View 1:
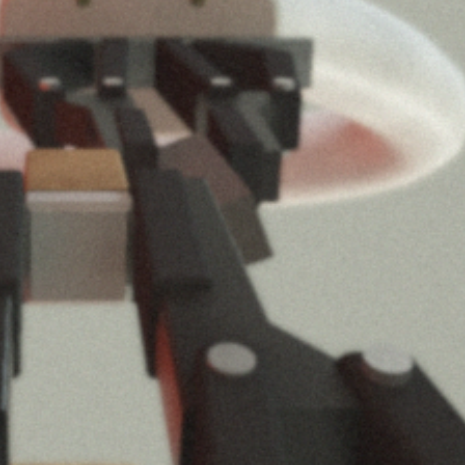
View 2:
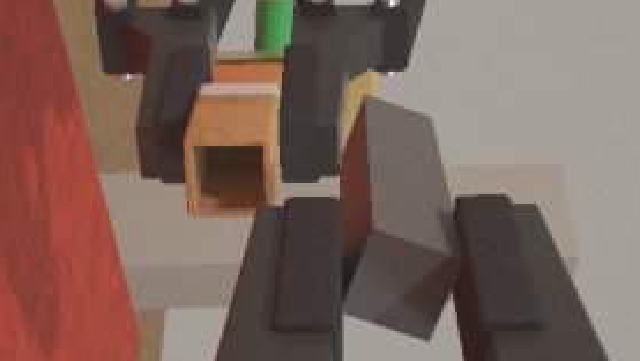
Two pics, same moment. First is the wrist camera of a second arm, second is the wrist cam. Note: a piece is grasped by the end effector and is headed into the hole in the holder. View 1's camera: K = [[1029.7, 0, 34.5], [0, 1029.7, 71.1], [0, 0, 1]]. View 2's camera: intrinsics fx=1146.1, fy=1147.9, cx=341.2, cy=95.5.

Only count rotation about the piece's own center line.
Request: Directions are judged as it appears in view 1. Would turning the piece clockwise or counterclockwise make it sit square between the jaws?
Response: clockwise

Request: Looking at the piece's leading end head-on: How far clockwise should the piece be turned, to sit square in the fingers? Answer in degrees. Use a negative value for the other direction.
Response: 21

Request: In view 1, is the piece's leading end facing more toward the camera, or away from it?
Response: toward

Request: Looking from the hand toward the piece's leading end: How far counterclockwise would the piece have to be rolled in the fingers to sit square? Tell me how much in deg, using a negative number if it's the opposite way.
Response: 21

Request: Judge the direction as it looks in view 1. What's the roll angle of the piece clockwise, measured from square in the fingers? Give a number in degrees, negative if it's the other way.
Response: -21
